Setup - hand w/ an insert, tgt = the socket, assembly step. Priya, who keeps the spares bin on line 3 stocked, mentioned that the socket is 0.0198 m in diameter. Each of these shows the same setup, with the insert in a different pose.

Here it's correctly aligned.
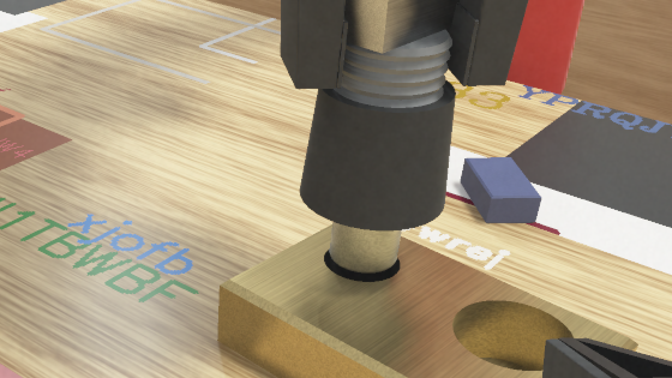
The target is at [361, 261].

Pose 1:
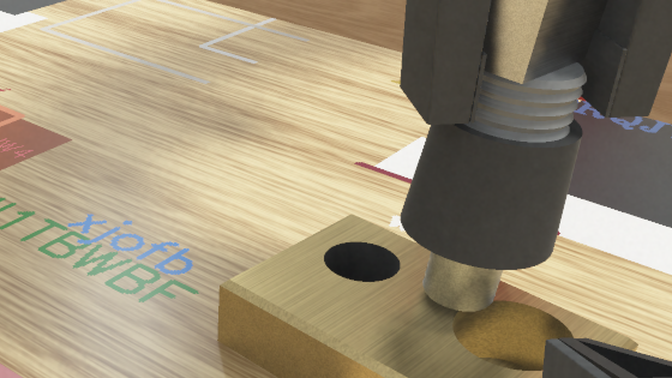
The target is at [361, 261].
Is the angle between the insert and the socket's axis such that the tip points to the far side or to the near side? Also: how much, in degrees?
1.5 degrees to the near side
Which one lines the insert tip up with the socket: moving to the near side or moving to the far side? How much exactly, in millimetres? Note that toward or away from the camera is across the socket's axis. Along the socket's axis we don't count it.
9 mm to the far side
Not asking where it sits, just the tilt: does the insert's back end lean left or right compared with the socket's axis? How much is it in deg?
3.5 degrees right
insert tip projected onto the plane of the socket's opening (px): [456, 294]
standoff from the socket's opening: 1 mm

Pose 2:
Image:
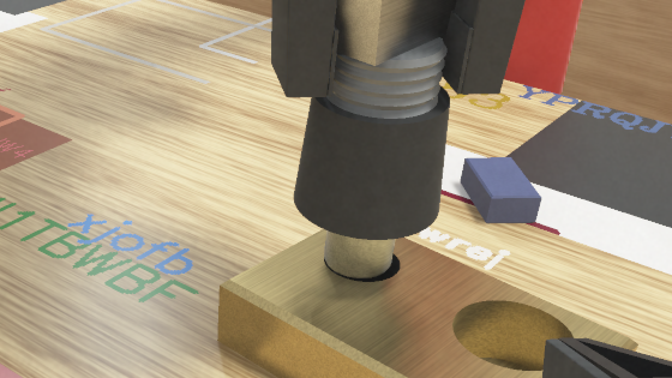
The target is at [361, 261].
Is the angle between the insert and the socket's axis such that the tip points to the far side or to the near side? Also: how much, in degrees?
2.6 degrees to the far side
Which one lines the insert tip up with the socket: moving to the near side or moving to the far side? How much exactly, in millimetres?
1 mm to the far side
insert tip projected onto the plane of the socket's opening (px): [356, 263]
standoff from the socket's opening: 1 mm
